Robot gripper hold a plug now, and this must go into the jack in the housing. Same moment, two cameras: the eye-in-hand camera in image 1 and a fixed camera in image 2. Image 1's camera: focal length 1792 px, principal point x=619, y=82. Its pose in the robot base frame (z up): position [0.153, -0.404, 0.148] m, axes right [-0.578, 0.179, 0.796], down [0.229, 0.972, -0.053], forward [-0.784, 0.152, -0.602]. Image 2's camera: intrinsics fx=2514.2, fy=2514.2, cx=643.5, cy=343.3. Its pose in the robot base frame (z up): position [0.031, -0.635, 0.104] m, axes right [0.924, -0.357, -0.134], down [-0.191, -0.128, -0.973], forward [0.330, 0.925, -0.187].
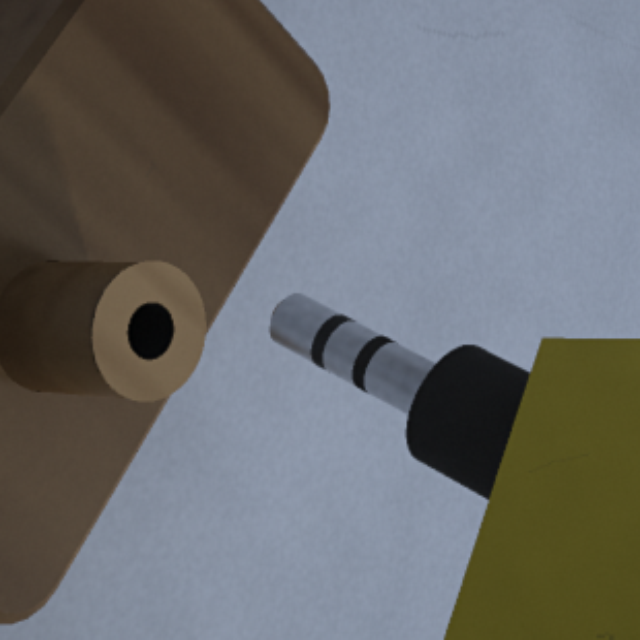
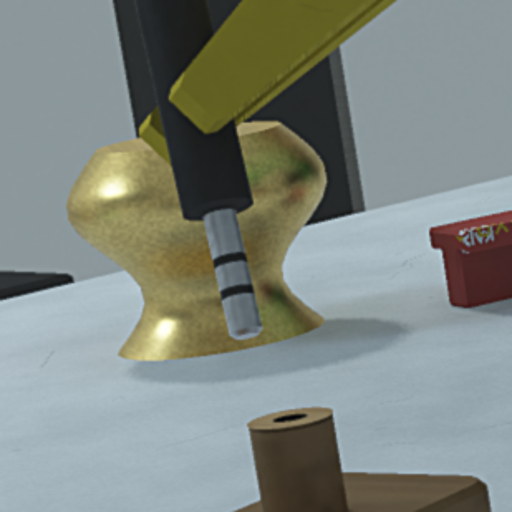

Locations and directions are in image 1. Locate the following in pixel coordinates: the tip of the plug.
x=284, y=315
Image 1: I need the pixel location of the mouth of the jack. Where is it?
x=150, y=330
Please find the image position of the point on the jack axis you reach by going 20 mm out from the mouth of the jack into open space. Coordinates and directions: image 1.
x=367, y=341
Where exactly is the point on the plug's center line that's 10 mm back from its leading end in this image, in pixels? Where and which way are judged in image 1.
x=399, y=377
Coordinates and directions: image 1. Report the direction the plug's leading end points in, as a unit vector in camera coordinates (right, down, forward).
[-0.80, -0.31, 0.51]
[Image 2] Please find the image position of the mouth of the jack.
x=290, y=418
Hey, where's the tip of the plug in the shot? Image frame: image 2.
x=247, y=336
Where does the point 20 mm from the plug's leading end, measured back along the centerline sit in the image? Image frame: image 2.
x=206, y=156
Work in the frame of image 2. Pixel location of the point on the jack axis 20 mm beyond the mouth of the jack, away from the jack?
x=259, y=233
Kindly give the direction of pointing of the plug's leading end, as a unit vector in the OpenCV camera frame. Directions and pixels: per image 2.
[0.24, 0.96, -0.17]
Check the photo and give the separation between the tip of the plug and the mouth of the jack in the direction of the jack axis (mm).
9.6 mm
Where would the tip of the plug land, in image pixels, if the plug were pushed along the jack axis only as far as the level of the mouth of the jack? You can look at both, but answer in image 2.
x=262, y=424
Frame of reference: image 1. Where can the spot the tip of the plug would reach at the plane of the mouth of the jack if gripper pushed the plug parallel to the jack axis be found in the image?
x=186, y=311
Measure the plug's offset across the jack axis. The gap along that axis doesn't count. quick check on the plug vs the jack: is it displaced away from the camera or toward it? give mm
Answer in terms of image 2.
toward the camera, 0.8 mm
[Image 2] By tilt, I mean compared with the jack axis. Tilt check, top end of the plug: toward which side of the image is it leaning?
Left
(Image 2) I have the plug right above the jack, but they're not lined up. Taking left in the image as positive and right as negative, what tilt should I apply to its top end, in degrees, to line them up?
-3°
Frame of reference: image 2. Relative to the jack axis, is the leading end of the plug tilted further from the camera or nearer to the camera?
nearer
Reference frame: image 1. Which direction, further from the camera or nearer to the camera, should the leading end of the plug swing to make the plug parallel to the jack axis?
further
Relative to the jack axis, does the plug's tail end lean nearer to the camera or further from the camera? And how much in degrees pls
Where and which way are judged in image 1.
further, 7 degrees
